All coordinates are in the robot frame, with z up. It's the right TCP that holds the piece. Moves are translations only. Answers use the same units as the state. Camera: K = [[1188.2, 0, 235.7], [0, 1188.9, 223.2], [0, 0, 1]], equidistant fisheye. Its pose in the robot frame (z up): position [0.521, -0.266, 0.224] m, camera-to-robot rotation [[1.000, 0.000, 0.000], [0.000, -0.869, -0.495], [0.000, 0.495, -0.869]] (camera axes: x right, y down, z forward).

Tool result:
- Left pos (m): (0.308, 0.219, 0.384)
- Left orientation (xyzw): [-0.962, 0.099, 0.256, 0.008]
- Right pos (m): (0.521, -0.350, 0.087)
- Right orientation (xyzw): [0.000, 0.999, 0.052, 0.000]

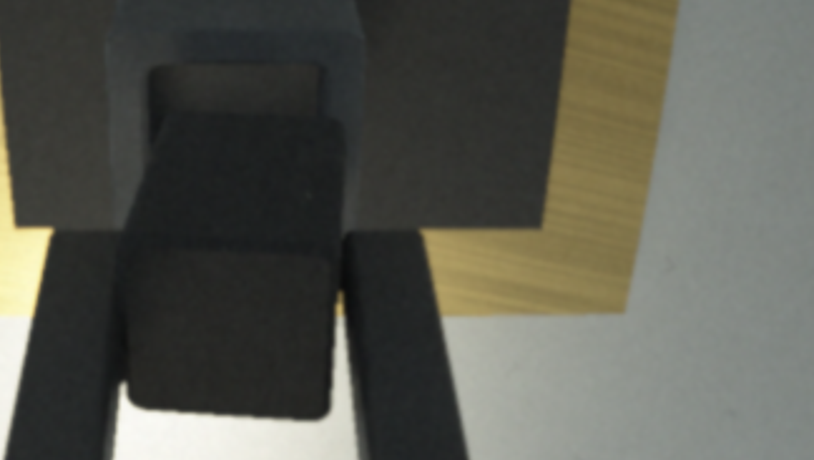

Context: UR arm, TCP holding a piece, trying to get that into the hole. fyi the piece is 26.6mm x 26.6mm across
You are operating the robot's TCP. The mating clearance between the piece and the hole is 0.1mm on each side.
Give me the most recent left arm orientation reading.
[-0.962, 0.099, 0.256, 0.008]
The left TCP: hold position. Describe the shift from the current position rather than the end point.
(0.000, 0.000, 0.000)
